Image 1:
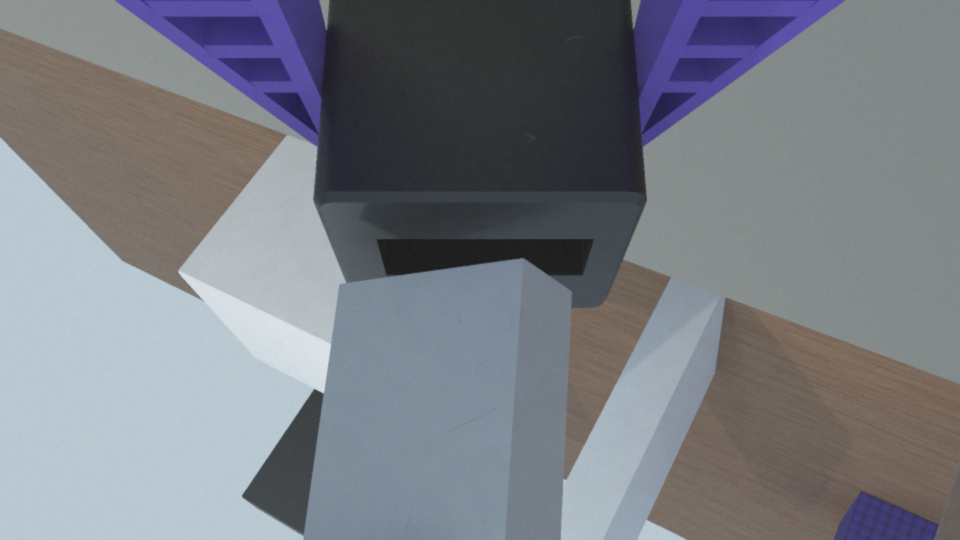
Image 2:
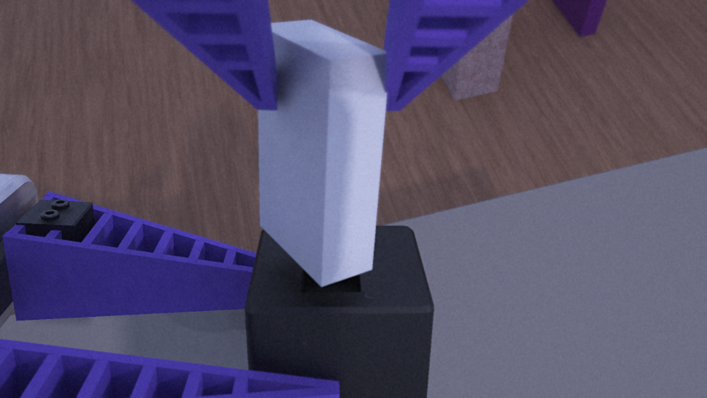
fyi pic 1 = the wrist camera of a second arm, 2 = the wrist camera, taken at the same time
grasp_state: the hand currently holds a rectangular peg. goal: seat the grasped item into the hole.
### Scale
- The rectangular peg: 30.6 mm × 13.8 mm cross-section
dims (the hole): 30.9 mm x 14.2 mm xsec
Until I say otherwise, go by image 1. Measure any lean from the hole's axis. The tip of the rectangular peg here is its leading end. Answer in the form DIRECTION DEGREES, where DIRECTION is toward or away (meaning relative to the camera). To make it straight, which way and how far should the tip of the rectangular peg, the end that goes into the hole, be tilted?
away 2.2
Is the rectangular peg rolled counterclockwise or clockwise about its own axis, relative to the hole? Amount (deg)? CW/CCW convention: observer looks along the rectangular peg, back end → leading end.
Counterclockwise, 31.9°
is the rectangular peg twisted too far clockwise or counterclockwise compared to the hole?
counterclockwise
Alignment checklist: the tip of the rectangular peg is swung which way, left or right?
right
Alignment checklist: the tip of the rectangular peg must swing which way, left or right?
left
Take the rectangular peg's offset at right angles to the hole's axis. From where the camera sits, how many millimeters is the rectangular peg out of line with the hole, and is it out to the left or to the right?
4.6 mm, to the left
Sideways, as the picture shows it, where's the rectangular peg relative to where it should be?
Too far left
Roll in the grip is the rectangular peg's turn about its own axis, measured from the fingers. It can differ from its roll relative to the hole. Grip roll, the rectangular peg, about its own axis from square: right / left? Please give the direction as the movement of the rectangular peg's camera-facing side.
Left
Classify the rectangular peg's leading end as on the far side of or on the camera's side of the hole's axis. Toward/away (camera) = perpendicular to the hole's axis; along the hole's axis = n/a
Camera's side
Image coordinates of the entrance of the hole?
(484, 258)
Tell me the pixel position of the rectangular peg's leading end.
(453, 287)
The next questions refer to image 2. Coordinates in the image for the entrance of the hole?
(331, 260)
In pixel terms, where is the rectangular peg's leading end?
(313, 246)
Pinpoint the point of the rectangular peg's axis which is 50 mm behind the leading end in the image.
(319, 43)
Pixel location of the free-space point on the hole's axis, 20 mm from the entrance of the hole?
(331, 188)
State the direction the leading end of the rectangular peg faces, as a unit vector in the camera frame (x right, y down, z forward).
[-0.06, 0.88, 0.47]
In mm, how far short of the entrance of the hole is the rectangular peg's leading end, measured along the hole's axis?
6.4 mm
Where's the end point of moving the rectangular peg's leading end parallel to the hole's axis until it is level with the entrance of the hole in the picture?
(313, 268)
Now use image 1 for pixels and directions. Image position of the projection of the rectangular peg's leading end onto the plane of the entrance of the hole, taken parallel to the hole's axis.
(453, 246)
